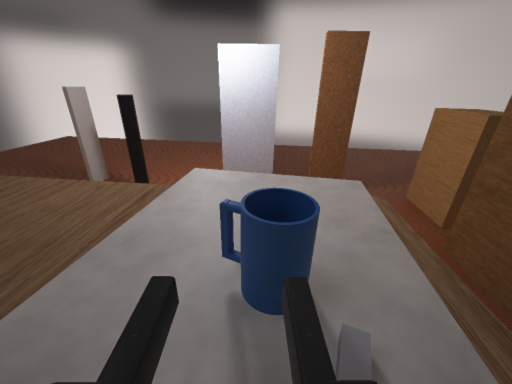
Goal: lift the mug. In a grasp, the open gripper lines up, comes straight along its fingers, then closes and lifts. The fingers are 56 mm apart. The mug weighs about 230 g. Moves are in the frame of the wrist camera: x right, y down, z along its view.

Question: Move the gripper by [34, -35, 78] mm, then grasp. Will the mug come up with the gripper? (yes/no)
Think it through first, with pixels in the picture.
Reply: Open fingertips: [246, 210] and [310, 211]
Their height above the table: 103 mm
Way in: a finger hits the mug at [313, 217].
Answer: no
